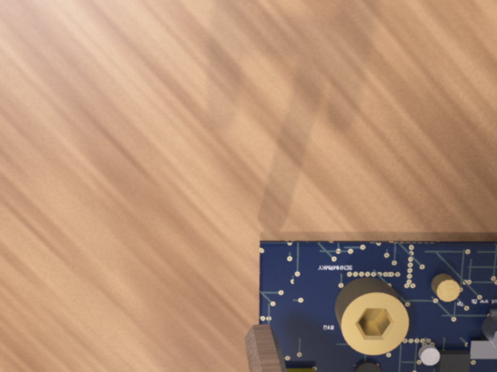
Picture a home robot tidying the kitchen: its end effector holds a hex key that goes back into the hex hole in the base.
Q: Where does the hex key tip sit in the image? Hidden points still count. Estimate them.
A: (260, 336)

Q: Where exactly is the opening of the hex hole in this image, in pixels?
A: (375, 324)

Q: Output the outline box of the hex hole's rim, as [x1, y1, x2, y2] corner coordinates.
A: [359, 311, 390, 337]

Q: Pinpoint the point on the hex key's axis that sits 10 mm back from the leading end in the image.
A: (266, 361)

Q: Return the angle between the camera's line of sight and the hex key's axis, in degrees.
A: 28

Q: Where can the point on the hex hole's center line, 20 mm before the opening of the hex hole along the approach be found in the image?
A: (398, 370)

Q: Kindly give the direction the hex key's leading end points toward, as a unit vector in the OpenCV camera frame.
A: [-0.08, -0.21, 0.97]

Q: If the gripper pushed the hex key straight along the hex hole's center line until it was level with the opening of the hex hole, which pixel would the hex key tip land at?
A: (259, 316)

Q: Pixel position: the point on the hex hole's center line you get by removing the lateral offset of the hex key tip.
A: (385, 344)

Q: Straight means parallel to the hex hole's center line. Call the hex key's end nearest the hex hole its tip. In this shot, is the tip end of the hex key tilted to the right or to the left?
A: It's tilted to the left.

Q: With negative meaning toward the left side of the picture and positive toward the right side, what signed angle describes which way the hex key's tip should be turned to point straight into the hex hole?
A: +4°

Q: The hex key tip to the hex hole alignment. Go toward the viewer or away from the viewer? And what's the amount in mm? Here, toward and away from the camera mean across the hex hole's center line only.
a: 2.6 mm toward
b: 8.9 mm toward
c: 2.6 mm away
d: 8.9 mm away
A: d

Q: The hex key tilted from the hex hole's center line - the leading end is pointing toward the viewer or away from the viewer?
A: Toward

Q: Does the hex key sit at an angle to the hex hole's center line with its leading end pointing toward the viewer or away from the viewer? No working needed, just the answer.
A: Toward

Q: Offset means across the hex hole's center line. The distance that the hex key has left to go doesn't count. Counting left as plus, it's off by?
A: 24.9 mm
